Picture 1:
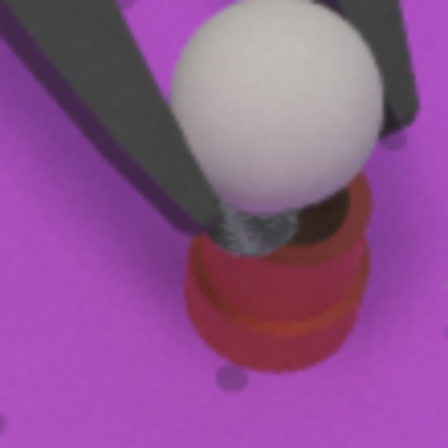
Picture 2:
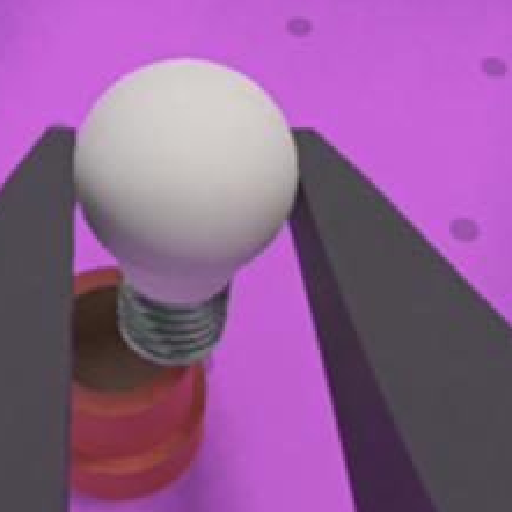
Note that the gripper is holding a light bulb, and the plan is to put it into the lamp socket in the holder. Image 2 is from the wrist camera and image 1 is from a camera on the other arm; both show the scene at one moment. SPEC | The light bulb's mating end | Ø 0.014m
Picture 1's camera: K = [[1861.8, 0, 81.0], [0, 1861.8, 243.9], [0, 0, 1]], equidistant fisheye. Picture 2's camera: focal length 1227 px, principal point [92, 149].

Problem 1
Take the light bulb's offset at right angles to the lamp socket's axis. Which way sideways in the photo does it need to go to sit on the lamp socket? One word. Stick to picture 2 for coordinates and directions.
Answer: left
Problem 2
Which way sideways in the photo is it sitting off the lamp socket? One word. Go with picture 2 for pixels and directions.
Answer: right
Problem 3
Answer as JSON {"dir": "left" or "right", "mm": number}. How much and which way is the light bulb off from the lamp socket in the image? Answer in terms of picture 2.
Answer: {"dir": "right", "mm": 8}
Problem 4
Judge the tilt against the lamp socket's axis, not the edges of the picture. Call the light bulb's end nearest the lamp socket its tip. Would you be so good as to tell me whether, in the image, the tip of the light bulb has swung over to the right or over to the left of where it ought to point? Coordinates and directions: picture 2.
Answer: It has swung 3° over to the left.
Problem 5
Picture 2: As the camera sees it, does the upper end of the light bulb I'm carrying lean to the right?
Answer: Yes
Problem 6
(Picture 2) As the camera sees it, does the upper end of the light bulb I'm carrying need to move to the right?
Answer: No
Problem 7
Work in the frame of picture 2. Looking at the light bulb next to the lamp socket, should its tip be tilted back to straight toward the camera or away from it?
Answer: Its tip should be tilted back away from the camera.
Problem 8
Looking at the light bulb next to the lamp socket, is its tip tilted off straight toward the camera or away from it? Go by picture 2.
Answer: Its tip is tilted off toward the camera.
